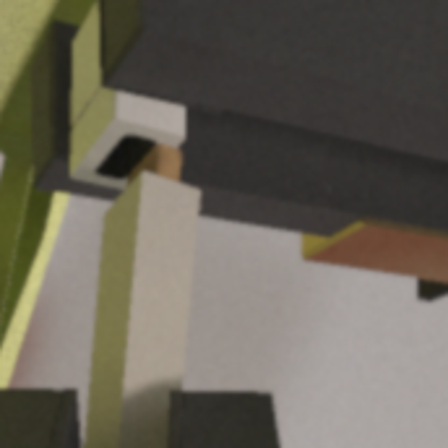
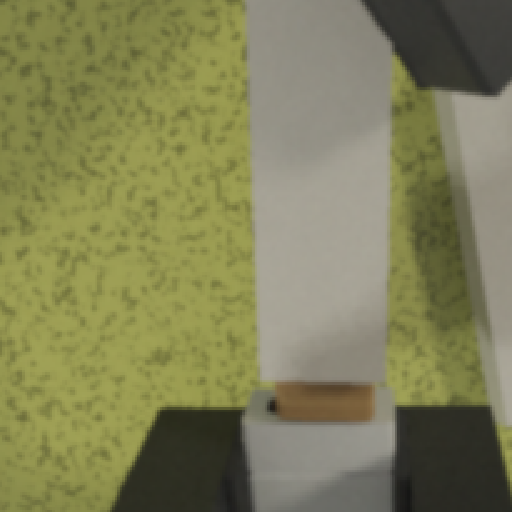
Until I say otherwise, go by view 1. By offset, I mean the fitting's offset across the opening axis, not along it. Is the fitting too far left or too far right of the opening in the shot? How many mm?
Right, 5 mm
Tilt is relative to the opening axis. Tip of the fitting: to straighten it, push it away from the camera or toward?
Toward
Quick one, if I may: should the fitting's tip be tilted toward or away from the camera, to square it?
Toward
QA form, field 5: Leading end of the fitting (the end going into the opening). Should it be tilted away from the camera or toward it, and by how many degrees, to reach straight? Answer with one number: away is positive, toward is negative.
-3.8°
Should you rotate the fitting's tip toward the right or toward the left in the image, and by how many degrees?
Toward the left, 4.0°
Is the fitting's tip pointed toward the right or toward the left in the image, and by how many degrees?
Toward the right, 4.0°
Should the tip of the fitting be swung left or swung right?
It should be swung left.
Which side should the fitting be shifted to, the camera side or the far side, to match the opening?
The camera side, 1 mm.
